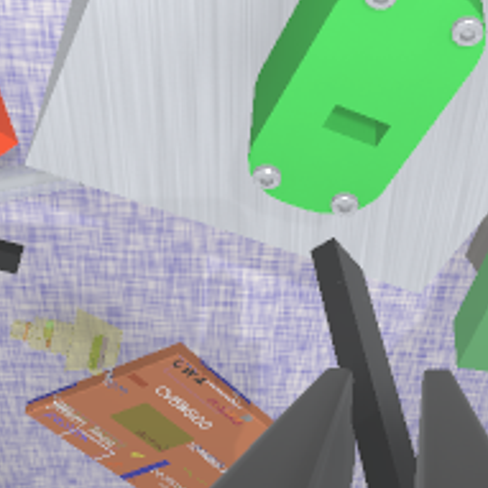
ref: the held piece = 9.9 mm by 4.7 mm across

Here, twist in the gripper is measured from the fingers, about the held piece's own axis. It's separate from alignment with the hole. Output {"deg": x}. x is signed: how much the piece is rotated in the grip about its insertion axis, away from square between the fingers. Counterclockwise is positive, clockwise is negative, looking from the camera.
{"deg": 26}
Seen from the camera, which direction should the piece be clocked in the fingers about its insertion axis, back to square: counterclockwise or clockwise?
clockwise
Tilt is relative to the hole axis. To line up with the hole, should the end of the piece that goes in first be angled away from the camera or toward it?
toward
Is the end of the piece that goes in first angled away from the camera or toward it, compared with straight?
away
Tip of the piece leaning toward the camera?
No
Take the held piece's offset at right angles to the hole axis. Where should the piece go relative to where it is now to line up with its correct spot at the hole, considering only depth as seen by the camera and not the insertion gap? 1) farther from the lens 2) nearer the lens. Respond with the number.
2
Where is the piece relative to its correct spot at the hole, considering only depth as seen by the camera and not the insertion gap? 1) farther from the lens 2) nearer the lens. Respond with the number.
1
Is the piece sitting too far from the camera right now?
Yes
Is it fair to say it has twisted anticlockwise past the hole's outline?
No
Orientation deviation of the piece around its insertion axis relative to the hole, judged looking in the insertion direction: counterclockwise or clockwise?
clockwise
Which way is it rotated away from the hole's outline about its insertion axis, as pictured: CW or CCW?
CW
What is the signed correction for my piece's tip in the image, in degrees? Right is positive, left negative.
11°
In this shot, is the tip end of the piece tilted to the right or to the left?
It's tilted to the left.
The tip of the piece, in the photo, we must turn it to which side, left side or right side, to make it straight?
right
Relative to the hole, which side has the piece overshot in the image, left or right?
Left
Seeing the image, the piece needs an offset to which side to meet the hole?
The right
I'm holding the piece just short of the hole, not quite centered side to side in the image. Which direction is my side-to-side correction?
Rightward.
